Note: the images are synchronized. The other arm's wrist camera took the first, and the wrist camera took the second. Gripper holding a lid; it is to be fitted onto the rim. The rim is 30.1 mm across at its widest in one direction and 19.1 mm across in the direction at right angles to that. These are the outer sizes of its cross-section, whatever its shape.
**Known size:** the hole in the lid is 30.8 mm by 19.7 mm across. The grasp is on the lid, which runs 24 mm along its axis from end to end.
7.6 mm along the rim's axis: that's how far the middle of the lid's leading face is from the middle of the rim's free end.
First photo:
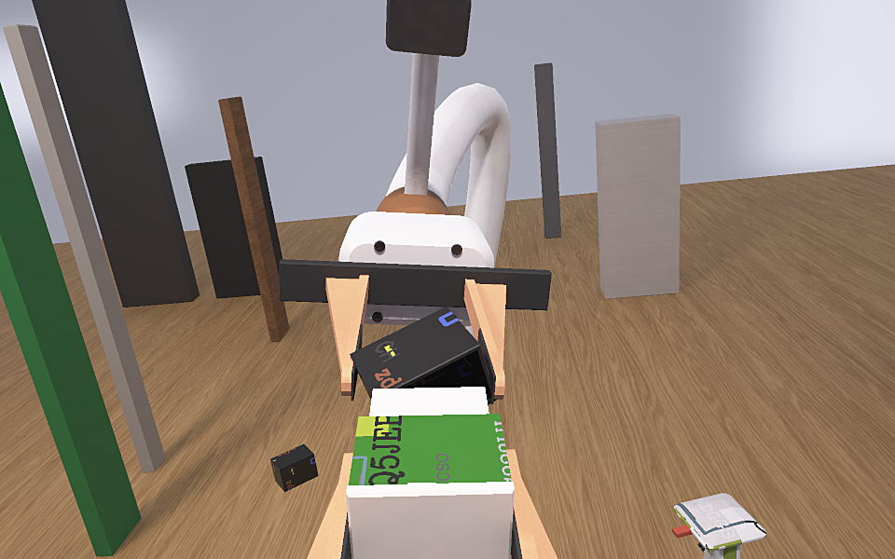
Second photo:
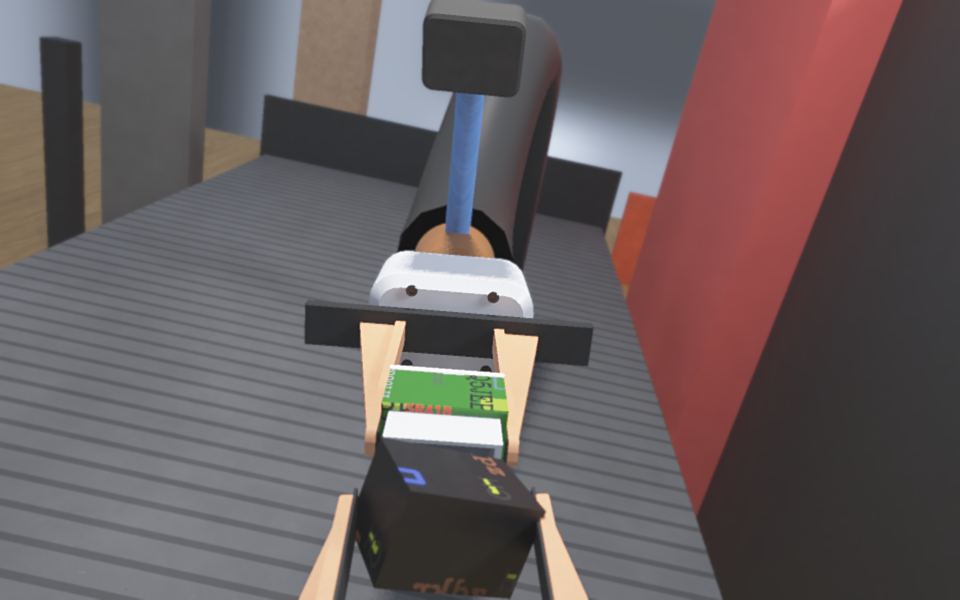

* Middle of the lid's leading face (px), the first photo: (438, 399)
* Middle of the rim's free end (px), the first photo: (429, 416)
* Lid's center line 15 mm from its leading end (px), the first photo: (420, 372)
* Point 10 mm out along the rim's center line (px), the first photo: (429, 395)
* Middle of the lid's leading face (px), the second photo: (427, 489)
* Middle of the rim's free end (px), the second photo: (440, 474)
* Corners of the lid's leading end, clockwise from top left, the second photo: (380, 436), (501, 458), (470, 536), (348, 521)
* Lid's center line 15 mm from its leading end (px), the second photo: (448, 523)
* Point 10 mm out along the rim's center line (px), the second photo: (438, 495)
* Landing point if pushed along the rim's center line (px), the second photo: (429, 472)
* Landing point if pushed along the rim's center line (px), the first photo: (439, 416)
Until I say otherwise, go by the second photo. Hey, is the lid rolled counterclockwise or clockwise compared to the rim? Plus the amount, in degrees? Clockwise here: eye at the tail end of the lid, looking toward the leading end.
17° clockwise
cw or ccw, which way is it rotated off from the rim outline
cw
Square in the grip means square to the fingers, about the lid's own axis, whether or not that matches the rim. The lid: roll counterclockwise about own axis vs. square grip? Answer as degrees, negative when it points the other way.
-21
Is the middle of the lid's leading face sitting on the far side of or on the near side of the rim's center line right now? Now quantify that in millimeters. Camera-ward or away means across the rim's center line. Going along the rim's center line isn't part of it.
0 mm
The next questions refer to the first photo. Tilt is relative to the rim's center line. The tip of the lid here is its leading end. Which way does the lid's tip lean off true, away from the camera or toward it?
Away
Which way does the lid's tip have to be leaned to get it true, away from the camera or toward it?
Toward
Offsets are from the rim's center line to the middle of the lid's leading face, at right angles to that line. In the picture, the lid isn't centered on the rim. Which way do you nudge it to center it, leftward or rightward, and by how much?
Leftward, 3 mm
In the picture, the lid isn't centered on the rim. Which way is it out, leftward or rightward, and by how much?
Rightward, 3 mm
